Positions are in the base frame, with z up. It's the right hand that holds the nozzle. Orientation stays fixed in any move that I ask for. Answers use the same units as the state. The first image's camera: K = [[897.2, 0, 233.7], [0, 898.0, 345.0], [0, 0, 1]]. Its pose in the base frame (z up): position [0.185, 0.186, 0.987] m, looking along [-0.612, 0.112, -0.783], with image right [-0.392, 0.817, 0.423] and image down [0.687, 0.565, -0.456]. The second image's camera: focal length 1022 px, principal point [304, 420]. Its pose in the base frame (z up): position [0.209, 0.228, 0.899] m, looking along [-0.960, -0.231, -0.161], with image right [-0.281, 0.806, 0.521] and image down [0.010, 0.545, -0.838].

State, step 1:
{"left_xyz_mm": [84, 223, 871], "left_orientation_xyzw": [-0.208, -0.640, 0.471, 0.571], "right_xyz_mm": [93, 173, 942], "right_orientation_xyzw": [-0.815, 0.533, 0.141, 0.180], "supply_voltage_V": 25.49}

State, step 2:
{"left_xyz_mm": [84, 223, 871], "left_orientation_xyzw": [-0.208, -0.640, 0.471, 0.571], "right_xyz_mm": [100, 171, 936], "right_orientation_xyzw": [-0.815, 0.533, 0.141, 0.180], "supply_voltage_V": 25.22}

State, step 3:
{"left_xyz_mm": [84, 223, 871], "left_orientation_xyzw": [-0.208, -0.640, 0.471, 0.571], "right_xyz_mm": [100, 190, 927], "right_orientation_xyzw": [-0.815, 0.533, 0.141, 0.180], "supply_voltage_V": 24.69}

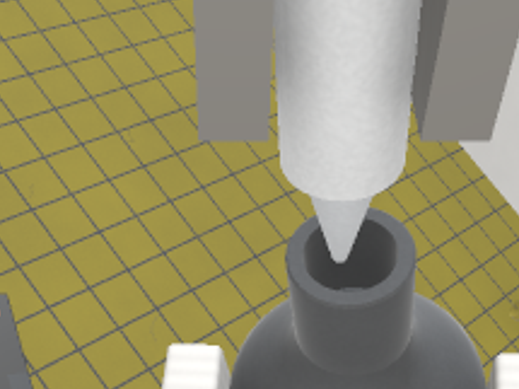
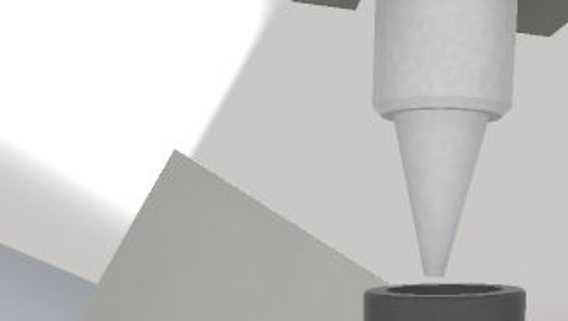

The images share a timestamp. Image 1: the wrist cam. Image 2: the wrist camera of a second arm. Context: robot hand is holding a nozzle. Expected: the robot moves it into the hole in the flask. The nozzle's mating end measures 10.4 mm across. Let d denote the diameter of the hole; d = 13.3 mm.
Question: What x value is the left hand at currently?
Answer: 84 mm
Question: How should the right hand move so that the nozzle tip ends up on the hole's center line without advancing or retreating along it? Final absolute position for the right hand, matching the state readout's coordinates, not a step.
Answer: [98, 190, 928]
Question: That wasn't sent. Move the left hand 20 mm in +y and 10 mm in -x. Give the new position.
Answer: [74, 243, 871]
